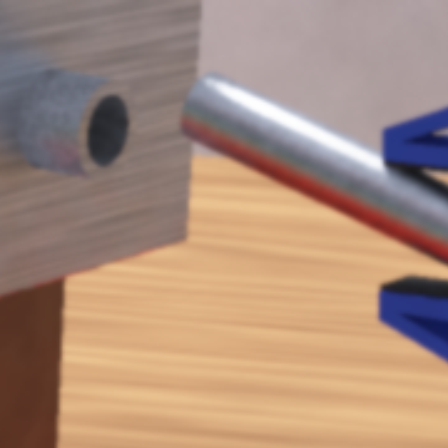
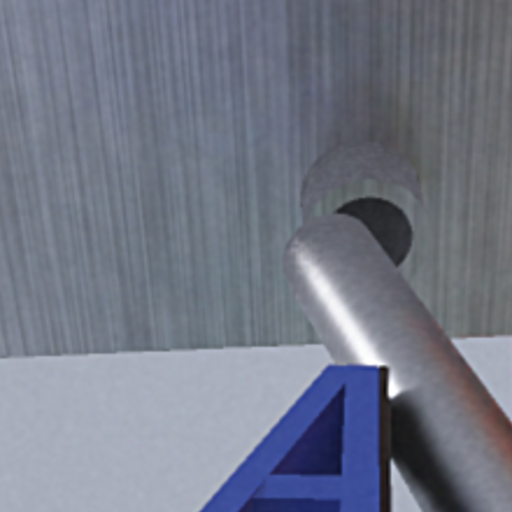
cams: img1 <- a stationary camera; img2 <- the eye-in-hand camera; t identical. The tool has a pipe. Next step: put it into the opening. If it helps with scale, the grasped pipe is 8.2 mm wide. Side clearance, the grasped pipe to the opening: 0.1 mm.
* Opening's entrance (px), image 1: [108, 130]
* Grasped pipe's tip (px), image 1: [201, 105]
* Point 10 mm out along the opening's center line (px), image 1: [178, 144]
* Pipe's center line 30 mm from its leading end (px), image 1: [415, 209]
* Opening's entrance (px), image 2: [367, 238]
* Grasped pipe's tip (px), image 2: [328, 258]
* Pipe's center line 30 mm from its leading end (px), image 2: [458, 453]
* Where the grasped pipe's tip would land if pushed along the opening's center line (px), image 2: [322, 204]
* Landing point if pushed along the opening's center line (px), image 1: [127, 91]
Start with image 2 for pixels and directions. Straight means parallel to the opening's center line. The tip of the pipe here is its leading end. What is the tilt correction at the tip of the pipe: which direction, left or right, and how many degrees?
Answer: Right, 14°
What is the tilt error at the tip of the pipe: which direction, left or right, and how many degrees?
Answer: Left, 14°
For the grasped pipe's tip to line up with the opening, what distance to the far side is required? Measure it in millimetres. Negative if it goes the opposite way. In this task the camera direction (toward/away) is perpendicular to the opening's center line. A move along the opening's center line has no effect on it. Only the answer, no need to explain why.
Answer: 4.1
